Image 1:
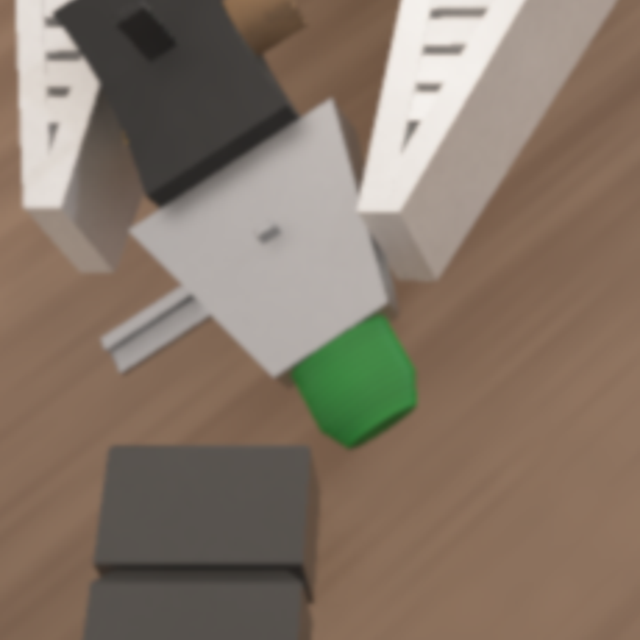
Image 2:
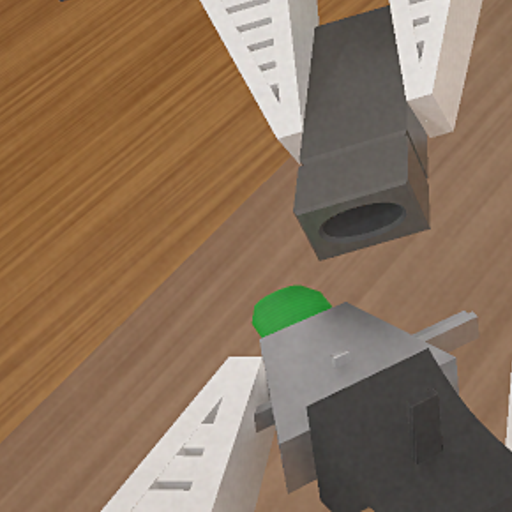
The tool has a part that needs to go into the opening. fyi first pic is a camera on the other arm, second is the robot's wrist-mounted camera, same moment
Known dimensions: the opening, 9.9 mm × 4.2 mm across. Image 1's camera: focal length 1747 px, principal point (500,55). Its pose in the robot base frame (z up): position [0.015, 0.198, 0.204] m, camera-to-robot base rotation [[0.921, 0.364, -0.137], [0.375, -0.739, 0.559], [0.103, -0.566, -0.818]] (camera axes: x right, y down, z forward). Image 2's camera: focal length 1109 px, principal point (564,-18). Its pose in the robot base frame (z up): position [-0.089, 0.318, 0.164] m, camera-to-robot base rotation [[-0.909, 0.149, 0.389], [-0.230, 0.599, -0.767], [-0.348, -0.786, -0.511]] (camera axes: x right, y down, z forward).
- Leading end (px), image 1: (382,427)
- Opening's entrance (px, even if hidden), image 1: (218,465)
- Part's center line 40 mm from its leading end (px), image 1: (172,48)
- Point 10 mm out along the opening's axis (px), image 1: (230,338)
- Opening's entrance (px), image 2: (362,222)
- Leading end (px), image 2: (279,297)
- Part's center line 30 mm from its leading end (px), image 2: (398,454)
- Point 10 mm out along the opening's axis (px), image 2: (360,283)
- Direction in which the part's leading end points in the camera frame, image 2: [-0.58, -0.30, 0.76]
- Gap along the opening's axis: 4.4 mm
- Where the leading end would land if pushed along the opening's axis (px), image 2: (282,270)
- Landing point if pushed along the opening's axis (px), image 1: (380,483)
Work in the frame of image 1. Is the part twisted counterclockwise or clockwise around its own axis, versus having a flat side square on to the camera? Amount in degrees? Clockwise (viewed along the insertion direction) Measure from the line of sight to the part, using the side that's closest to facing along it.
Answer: Clockwise, 8°
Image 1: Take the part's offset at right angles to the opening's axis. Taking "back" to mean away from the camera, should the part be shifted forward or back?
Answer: forward
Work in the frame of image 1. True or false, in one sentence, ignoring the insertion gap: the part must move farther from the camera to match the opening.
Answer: False, it must not move farther from the camera.
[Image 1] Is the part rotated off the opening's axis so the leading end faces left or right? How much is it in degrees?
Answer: Right, 29°
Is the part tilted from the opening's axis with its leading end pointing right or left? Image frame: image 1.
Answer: Right
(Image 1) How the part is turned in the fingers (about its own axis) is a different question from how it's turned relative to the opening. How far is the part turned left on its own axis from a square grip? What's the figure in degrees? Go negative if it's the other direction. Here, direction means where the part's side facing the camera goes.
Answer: -2
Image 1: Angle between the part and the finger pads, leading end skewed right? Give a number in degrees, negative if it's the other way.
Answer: +37
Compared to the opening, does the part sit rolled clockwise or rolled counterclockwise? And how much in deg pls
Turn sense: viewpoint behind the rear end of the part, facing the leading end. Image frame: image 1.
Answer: Clockwise, 16°
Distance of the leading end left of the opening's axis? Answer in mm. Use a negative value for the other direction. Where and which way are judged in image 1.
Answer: -11.9
